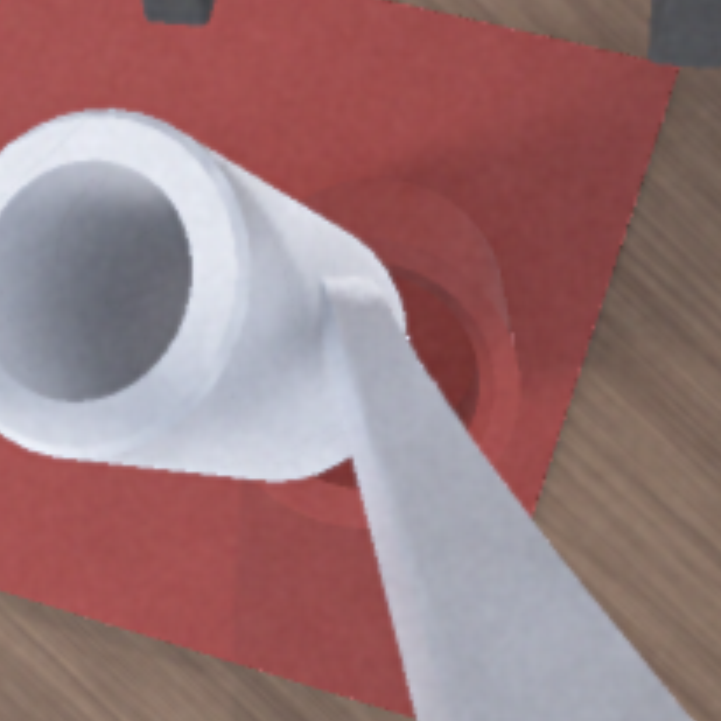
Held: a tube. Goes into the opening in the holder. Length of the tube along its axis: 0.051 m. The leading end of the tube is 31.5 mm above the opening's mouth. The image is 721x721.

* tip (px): x=274, y=346
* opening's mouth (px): x=361, y=386
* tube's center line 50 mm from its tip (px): x=86, y=282
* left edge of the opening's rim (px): x=249, y=358
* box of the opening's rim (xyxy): [247, 275, 479, 493]
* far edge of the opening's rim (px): x=334, y=489
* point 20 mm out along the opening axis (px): x=354, y=431
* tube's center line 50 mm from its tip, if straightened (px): x=219, y=497
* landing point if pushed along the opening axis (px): x=296, y=286
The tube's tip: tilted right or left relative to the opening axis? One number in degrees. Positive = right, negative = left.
19
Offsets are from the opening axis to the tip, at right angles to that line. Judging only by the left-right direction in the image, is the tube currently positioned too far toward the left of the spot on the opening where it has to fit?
Yes
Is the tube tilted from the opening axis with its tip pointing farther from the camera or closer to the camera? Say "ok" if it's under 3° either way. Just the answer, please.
farther
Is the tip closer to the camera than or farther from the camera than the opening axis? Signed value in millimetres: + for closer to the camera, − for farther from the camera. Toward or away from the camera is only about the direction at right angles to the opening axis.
12
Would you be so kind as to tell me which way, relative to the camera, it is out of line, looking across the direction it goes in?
Toward the camera
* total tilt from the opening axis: 27°
